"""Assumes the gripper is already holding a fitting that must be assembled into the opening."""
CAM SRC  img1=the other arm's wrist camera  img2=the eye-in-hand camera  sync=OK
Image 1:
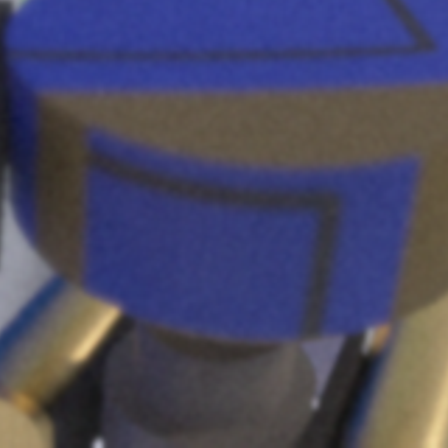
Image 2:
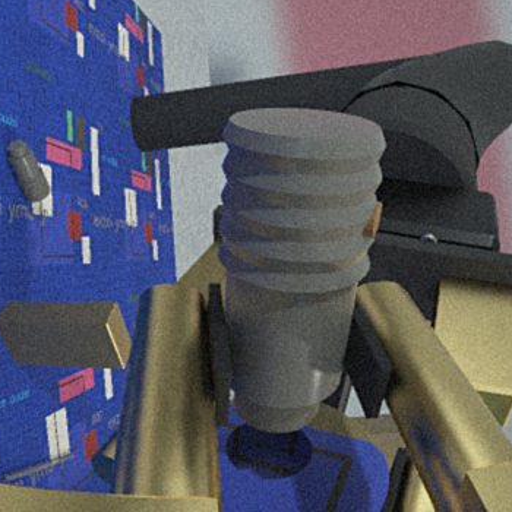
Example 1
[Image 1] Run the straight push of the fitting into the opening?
Yes. It's lined up and straight, so guide it straight in.
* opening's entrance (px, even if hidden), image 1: (229, 217)
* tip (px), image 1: (218, 312)
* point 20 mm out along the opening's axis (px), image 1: (209, 392)
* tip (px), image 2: (275, 405)
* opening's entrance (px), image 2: (269, 447)
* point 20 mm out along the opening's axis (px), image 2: (282, 358)
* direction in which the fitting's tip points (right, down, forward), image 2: [-0.02, 0.97, 0.24]
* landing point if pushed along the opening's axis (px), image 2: (269, 447)
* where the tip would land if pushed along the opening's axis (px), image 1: (229, 217)
